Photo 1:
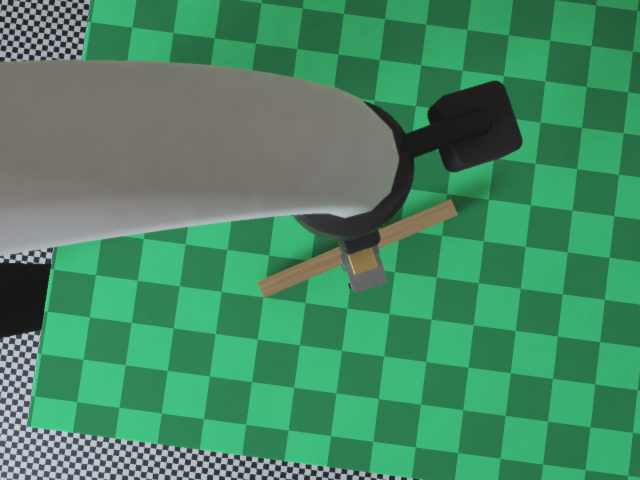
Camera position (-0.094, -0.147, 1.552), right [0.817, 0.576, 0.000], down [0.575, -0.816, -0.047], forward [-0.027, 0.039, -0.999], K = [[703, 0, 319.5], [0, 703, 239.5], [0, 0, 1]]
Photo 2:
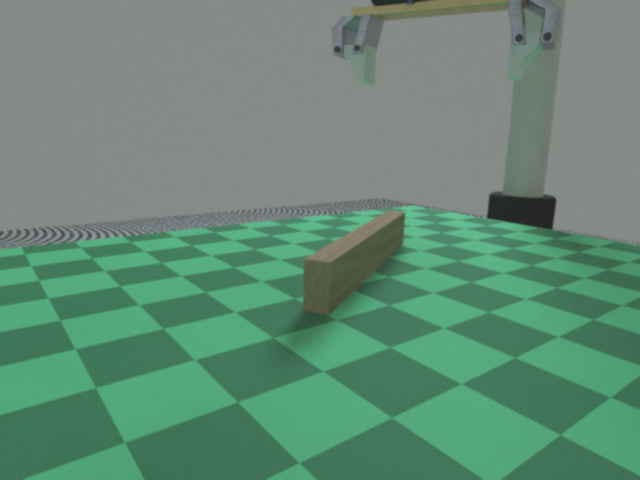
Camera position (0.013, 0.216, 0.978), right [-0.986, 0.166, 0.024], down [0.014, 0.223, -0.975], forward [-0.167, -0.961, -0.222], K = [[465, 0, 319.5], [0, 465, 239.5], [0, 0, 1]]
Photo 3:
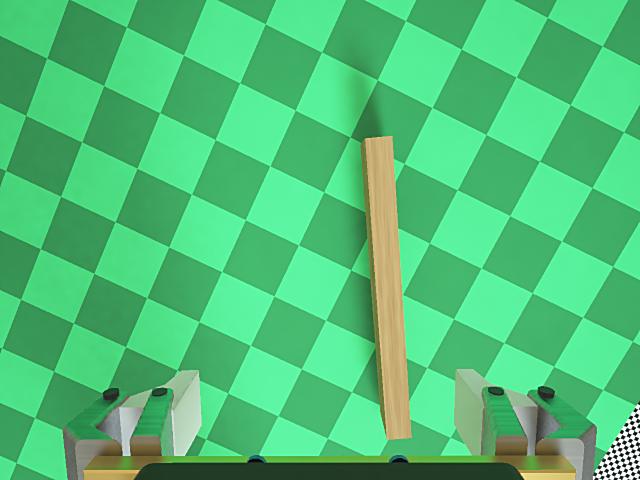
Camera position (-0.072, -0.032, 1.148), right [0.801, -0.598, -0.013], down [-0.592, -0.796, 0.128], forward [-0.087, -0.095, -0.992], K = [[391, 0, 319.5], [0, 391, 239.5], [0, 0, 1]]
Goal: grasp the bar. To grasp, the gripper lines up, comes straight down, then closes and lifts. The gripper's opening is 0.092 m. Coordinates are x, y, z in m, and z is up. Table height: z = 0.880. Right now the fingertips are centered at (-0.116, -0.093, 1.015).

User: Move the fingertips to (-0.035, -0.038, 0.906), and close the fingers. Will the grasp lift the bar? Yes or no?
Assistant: Yes

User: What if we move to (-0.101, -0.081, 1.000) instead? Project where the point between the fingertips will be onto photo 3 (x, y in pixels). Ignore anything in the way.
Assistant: (339, 333)

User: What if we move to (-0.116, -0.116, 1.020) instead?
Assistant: (365, 454)

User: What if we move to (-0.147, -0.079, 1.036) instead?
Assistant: (221, 455)

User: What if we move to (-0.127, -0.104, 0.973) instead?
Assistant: (322, 381)
